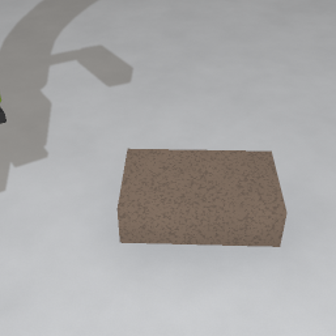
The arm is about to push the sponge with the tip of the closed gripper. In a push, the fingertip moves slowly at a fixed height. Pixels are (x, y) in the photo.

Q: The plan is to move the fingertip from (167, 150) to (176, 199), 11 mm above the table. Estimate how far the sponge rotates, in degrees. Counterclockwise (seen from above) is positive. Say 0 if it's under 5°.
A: 25
